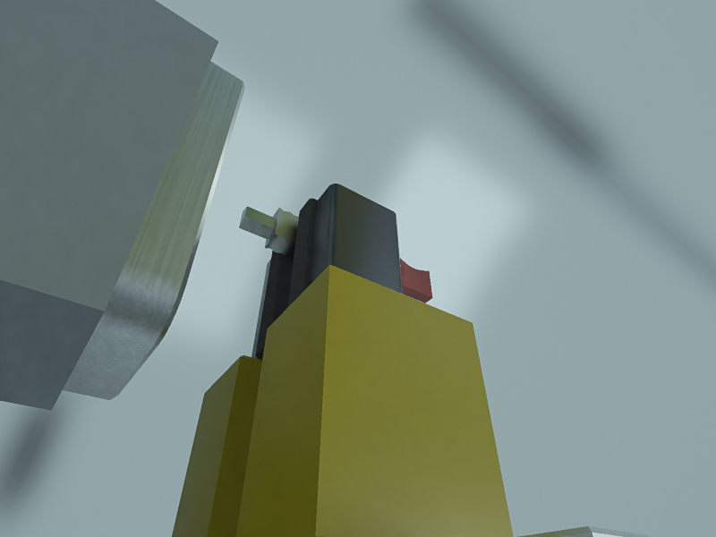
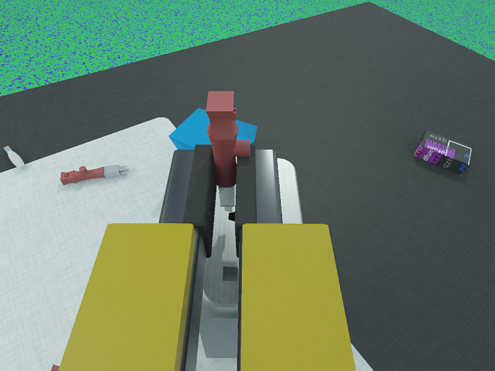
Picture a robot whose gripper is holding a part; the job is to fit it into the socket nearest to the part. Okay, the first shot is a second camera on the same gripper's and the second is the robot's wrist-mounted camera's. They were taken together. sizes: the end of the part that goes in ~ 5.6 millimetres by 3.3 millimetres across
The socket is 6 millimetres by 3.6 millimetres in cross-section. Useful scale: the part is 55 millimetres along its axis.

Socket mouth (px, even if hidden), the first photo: (203, 196)
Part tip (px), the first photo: (243, 215)
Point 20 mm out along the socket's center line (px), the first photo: (280, 232)
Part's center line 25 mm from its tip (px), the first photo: (334, 253)
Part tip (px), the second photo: (228, 207)
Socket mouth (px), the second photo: (232, 216)
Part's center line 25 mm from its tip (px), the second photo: (225, 169)
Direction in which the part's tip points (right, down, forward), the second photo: [0.00, 0.62, 0.78]
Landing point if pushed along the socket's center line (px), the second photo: (228, 219)
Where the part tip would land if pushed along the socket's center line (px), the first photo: (204, 197)
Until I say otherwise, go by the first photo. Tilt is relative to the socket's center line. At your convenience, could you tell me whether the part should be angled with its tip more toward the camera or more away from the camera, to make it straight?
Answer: Toward
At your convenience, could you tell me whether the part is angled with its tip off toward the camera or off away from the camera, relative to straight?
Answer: Away
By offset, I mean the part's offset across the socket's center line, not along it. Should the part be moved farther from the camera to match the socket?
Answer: Yes
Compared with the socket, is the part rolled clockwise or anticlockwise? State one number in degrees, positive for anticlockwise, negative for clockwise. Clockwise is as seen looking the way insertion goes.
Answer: 0
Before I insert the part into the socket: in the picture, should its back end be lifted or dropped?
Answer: Dropped
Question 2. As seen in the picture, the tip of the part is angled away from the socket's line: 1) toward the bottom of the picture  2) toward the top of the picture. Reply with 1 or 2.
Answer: 1
